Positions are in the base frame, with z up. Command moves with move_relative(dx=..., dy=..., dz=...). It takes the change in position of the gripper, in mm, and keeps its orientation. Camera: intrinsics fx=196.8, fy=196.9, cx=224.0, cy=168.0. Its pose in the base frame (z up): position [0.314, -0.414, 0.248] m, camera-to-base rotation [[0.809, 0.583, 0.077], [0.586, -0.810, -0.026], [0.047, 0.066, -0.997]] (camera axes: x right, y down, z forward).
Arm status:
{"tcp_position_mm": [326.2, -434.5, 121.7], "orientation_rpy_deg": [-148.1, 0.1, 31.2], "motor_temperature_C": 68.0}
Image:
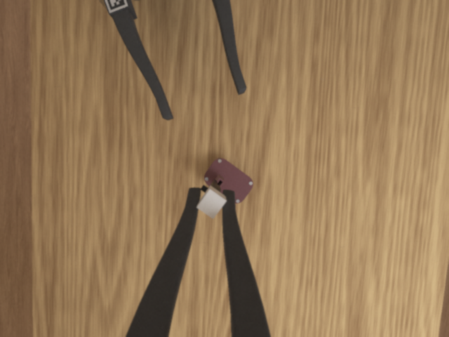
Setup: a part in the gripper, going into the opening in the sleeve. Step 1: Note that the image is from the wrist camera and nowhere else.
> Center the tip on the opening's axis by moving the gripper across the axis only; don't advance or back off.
move_relative(dx=6.3, dy=0.8, dz=0.0)
